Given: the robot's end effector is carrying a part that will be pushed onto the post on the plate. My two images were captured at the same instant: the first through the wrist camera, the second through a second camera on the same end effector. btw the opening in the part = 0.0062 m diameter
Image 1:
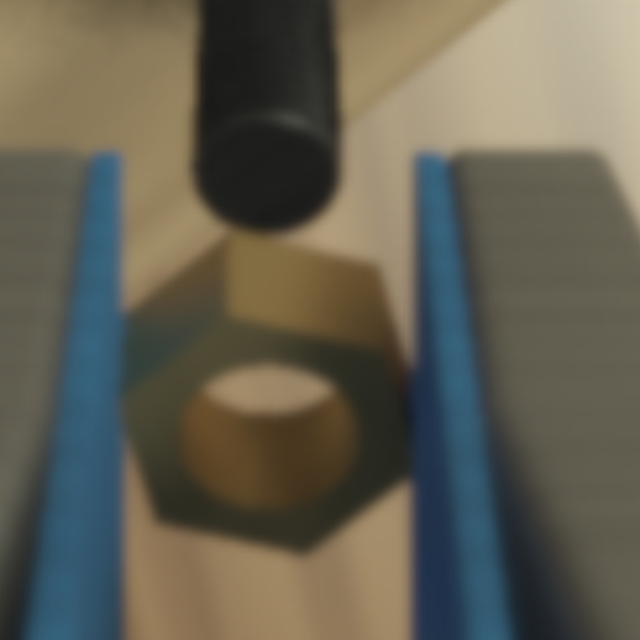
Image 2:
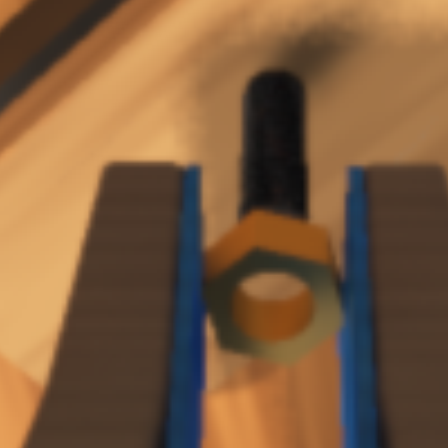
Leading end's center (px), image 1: x=268, y=344
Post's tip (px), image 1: x=267, y=178
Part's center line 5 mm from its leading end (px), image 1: x=268, y=436
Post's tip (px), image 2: x=273, y=234
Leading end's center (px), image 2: x=273, y=267
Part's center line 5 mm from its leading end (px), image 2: x=272, y=306
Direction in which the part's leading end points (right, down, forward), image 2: [0.00, -0.48, 0.88]
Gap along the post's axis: 7.4 mm
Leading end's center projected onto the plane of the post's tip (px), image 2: x=273, y=213
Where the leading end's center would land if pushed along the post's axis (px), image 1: x=268, y=219
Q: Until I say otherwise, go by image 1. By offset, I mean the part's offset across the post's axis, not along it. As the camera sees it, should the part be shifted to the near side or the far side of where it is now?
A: the near side
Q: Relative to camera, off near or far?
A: Far
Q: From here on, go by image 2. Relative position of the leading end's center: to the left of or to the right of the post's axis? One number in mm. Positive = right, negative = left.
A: 0.0
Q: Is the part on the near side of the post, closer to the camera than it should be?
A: Yes
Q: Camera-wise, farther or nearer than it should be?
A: Nearer
